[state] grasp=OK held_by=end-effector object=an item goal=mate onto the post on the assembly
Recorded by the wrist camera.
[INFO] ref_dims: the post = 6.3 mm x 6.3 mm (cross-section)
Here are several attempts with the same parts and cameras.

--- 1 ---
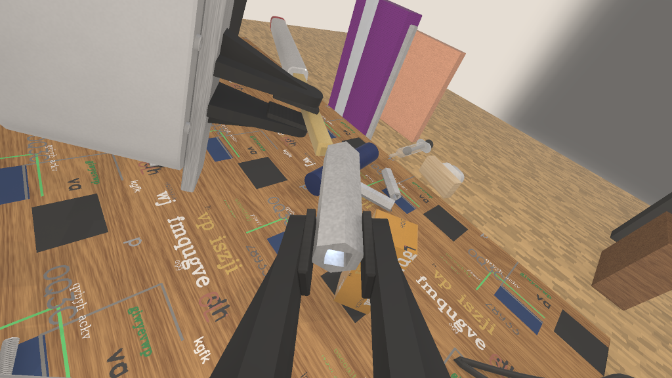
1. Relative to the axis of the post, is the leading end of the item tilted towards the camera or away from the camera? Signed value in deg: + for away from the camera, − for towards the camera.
10
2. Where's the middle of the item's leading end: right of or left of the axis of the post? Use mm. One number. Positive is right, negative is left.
5.3
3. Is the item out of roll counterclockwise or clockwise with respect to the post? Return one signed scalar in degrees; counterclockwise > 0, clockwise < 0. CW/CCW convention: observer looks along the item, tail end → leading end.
-1
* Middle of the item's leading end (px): [341, 156]
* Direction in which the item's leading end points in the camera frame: [0.04, -0.66, 0.75]
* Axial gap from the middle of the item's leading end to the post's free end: 2.9 mm

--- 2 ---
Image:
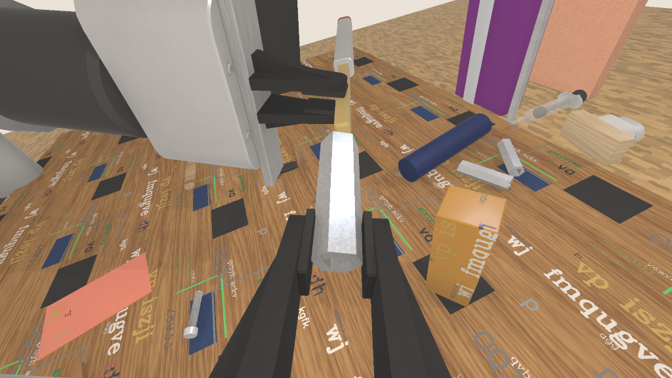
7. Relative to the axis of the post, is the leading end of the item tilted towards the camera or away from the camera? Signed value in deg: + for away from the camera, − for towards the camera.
-7
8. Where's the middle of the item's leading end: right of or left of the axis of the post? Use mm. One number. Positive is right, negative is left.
-1.0
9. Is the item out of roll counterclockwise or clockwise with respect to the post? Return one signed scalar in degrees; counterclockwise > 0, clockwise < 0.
8
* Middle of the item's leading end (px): [339, 144]
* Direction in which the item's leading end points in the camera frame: [0.02, -0.78, 0.63]
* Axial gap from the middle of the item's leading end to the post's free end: 11.0 mm

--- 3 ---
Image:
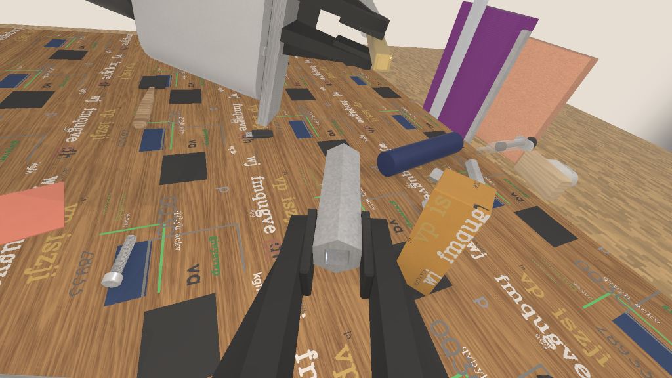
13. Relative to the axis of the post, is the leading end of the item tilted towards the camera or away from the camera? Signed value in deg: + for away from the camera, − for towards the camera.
2
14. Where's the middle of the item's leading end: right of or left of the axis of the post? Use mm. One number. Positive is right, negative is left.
-18.7
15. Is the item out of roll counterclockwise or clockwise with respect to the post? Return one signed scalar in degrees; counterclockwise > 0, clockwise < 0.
4
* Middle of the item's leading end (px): [342, 158]
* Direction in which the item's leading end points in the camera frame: [0.05, -0.64, 0.77]
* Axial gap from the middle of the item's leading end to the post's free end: 21.7 mm

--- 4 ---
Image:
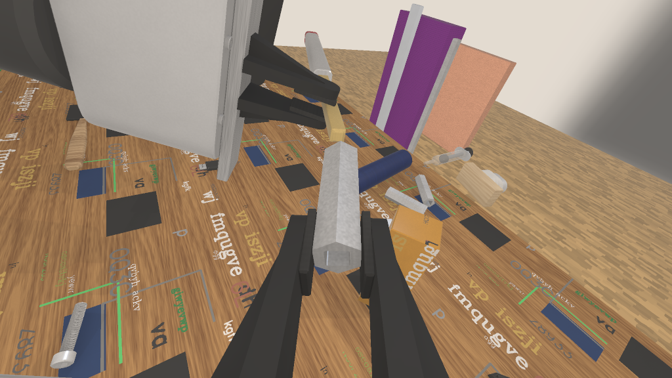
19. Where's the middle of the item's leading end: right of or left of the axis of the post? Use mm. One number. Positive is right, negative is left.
-0.8
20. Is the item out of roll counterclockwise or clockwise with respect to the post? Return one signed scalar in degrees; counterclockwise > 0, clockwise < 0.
11
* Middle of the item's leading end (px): [341, 156]
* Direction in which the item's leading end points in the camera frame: [0.04, -0.66, 0.75]
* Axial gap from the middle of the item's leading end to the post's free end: 11.6 mm

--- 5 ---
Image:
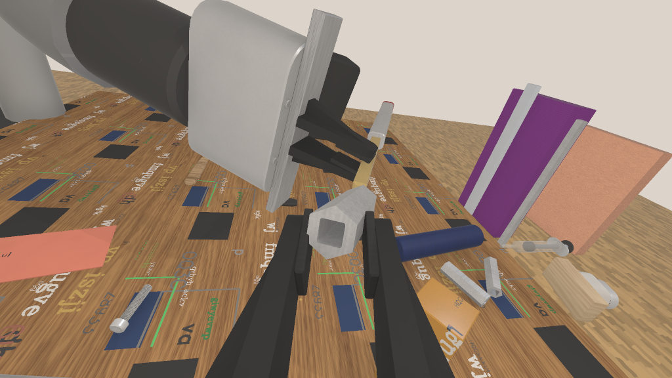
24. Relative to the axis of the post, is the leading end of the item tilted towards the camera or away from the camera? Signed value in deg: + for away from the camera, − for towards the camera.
20
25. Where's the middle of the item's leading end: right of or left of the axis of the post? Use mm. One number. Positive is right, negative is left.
2.6
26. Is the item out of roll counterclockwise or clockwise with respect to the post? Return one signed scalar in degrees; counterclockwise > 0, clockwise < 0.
4
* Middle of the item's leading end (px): [360, 201]
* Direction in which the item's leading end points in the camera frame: [0.25, -0.13, 0.96]
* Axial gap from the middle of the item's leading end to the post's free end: 9.0 mm
